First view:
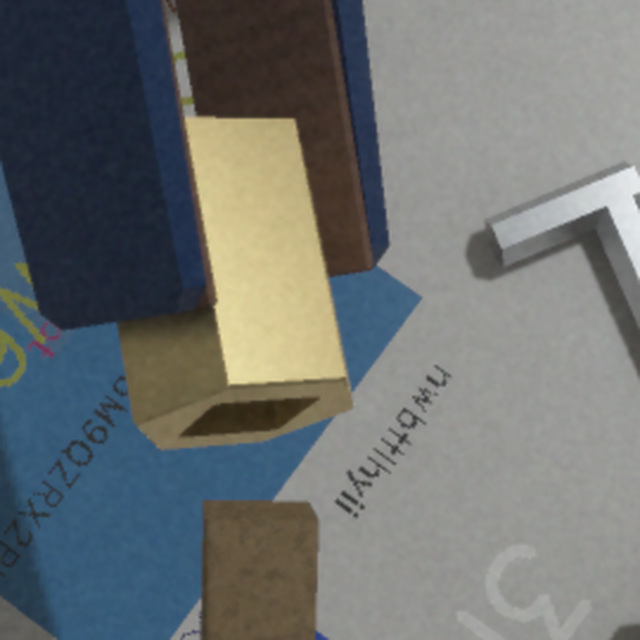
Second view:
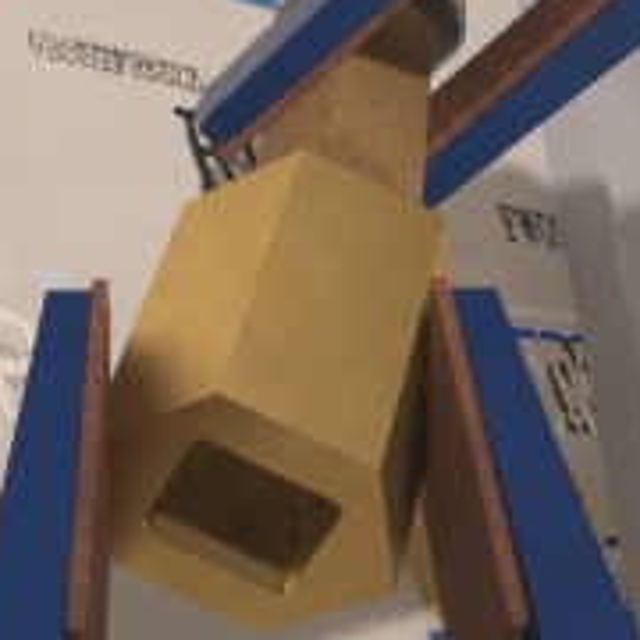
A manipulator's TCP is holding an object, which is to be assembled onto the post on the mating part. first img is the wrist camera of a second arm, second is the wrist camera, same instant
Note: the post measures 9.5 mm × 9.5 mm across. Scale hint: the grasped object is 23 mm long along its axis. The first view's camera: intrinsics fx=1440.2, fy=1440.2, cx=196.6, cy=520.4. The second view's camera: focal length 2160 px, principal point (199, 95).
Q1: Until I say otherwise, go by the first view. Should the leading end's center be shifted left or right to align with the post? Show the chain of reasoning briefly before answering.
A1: Leading end at (247, 417), post at (259, 510)
Gap along the axis ≈ 7.8 mm
Pushed straight on, it lands at (246, 507)
Its miss has a component of 13.1 px left
Scale that way ≈ 11.6 px/mm
Offset = 13.1 / 11.6 = 1.1 mm
So: Right
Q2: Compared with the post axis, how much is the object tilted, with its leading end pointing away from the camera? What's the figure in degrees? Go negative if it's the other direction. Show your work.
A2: If it were straight, the object would be seen about 83° from end-on
It's seen about 104° from end-on
Its back end leans 104 - 83 = 21° farther from the camera, so its leading end points closer to the camera
So: -21
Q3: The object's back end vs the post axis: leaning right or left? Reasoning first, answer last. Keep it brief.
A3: Leading end at (247, 417)
20 mm back along its center line: (207, 201)
If it were straight, that would be at (252, 177)
The difference has a component of 46.0 px left
At about 11.67 px/mm, that's 46.0 / 11.67 = 3.9 mm
Its back end leans asin(3.9 / 20) = 11° that way, so its leading end points right
So: Left
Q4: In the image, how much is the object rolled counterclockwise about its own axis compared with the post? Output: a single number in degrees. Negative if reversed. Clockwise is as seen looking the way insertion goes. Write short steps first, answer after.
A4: Across its leading end, its midline runs from (141, 425) to (348, 410)
Matched to the post, that would run from (136, 436) to (359, 398)
So it's rolled about 20° counterclockwise
So: +20
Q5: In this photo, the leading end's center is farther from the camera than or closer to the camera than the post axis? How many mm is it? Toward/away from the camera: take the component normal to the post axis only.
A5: Farther, 1.1 mm
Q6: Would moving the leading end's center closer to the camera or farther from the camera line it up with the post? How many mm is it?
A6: Closer, 1.1 mm
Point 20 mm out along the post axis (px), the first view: (264, 273)
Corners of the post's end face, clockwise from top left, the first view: (202, 500), (308, 501), (320, 520), (205, 519)
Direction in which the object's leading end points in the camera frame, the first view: [0.17, 0.97, -0.18]
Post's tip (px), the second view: (331, 210)
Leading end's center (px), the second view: (321, 266)
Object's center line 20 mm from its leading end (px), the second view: (253, 479)
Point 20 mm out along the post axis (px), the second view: (311, 306)
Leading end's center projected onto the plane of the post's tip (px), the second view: (329, 231)
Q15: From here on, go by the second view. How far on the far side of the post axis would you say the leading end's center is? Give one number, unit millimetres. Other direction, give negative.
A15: +1.6
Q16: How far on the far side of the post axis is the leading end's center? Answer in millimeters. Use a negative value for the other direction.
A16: +1.6
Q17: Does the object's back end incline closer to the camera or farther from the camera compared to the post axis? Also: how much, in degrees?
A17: Farther, 23°
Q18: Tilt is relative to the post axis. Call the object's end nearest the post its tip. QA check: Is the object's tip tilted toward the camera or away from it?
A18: The tip is tilted 23° toward the camera.
